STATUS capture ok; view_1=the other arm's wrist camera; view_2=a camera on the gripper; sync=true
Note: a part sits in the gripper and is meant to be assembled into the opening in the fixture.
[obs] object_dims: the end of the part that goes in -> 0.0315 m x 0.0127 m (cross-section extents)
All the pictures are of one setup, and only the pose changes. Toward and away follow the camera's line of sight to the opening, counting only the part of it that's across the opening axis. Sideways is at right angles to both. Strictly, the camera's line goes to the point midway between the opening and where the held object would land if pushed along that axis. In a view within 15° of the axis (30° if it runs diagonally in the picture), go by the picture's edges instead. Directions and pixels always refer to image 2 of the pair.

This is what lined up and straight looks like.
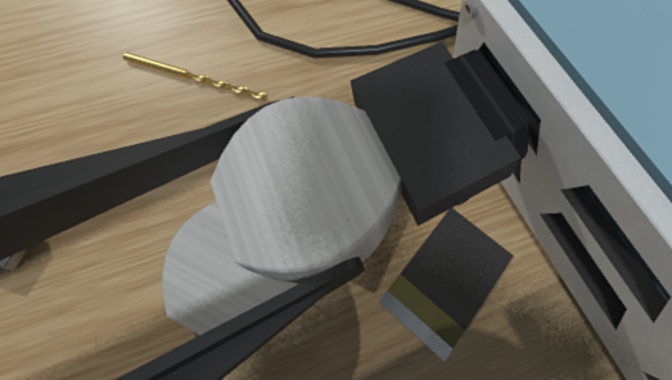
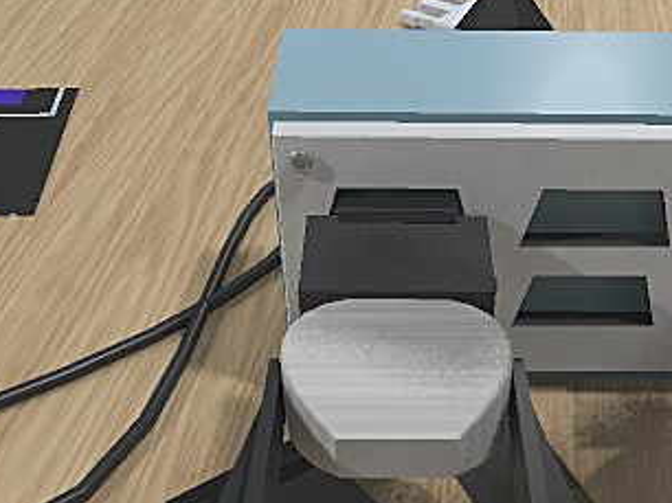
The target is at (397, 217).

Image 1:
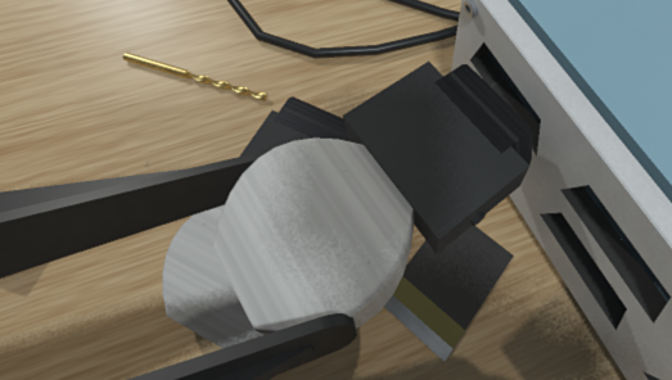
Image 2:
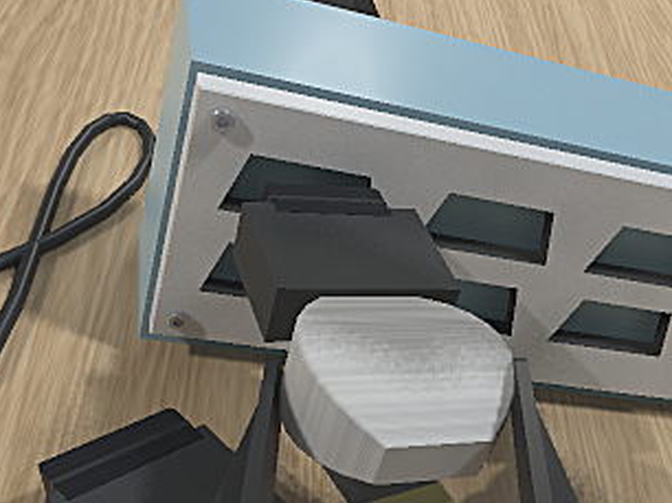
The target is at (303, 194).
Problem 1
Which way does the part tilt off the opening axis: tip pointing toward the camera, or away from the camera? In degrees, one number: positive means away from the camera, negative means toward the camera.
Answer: -3.6
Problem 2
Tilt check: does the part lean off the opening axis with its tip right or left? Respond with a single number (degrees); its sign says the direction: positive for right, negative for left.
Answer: -9.0
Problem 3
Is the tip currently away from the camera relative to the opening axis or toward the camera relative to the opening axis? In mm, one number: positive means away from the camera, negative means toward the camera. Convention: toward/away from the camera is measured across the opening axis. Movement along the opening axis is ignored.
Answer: 1.0
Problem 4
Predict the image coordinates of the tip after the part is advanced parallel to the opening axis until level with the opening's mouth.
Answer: (312, 197)
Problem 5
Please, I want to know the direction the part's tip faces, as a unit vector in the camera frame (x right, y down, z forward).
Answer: [-0.34, -0.71, 0.62]

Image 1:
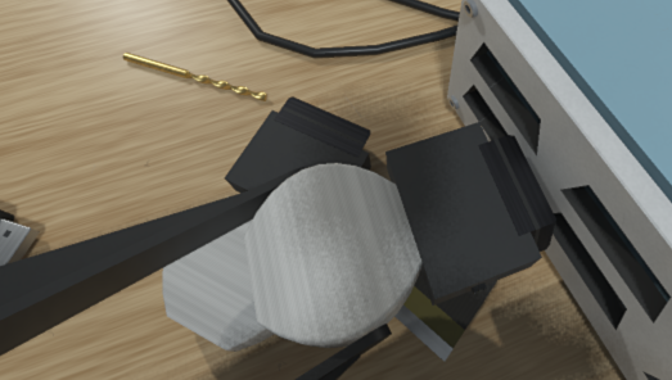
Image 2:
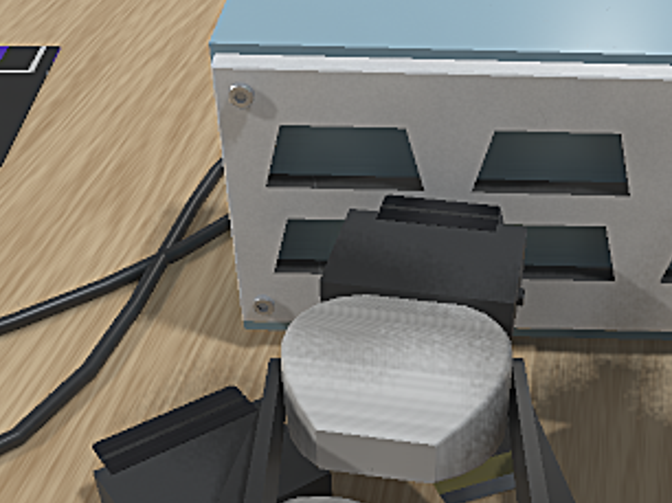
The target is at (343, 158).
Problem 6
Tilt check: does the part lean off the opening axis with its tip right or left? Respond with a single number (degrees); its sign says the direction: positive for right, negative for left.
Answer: 8.5
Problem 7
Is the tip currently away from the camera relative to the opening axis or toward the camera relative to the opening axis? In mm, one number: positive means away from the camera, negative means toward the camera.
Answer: 11.7
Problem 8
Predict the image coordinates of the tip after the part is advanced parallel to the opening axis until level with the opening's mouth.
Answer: (442, 216)
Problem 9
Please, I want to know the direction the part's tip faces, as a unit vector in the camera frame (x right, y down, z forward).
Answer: [0.16, -0.67, 0.73]

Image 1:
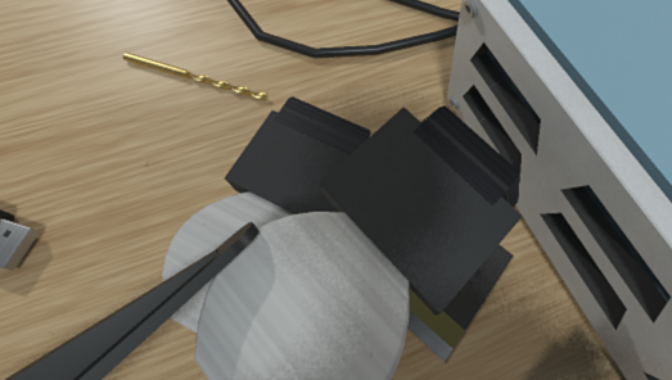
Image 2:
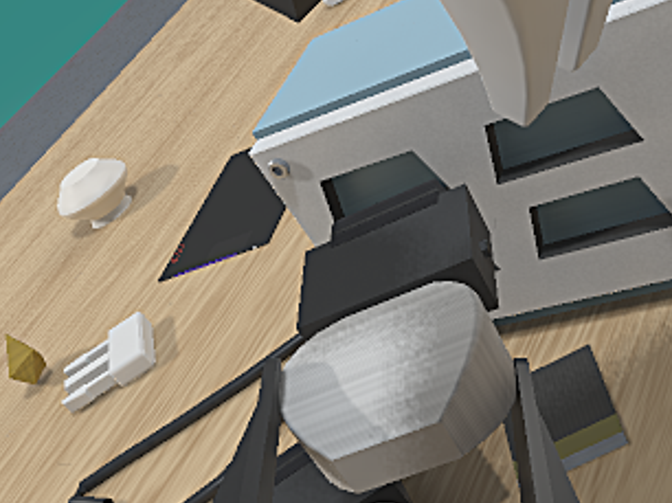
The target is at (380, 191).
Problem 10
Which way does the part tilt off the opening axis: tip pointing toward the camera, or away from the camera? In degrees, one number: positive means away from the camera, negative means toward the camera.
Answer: 13.0
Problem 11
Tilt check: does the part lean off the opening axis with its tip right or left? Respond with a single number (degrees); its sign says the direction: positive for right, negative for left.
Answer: -12.3
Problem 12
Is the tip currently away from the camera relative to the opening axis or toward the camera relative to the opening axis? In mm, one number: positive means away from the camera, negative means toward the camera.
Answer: -6.9
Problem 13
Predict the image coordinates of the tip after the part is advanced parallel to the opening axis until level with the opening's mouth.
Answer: (415, 181)
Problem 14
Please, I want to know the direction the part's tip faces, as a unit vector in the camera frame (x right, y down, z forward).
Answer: [-0.02, -0.68, 0.73]

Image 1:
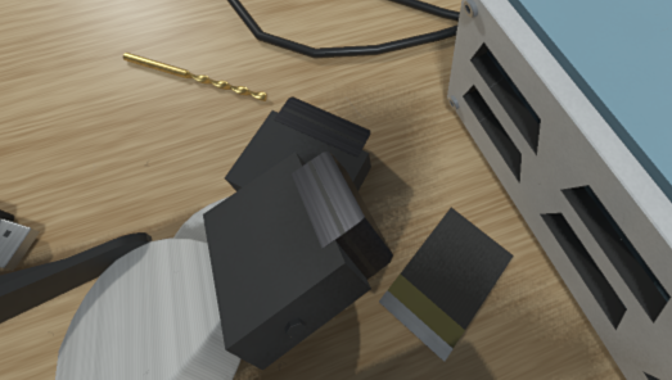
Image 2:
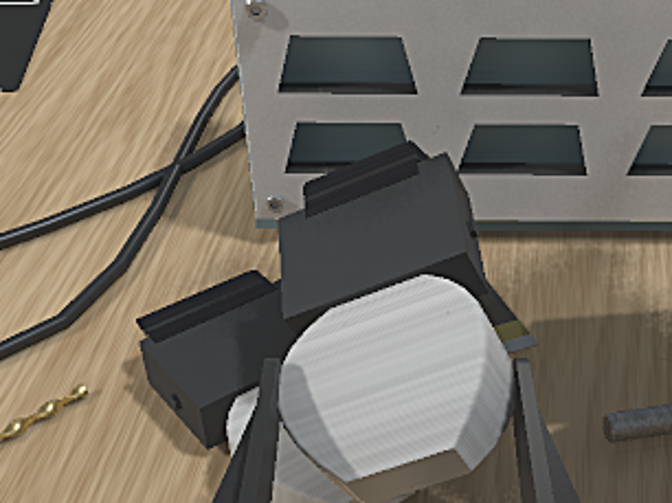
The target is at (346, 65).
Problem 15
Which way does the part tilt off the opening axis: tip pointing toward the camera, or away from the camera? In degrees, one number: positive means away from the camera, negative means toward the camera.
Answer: -9.7
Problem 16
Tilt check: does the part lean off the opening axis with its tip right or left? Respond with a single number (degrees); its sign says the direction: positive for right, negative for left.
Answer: -6.8
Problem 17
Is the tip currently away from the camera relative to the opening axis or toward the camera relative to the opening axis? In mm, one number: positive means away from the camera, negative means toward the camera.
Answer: 1.9
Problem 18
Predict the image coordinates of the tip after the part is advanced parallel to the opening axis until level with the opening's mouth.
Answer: (373, 75)
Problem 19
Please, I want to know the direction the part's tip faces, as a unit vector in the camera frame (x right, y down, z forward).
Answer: [-0.12, -0.82, 0.56]
